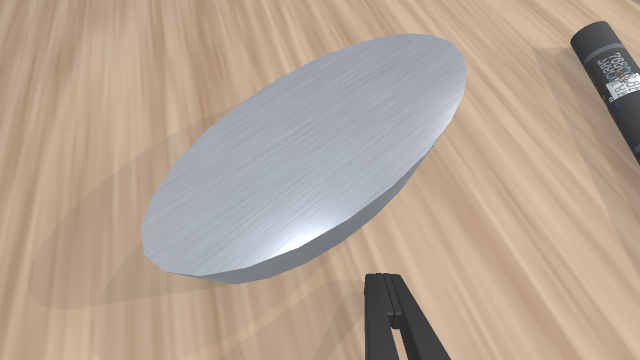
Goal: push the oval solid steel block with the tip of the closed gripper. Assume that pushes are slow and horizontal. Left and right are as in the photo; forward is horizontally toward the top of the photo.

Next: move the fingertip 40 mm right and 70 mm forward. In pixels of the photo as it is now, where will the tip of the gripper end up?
(448, 125)

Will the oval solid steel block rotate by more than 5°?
No.
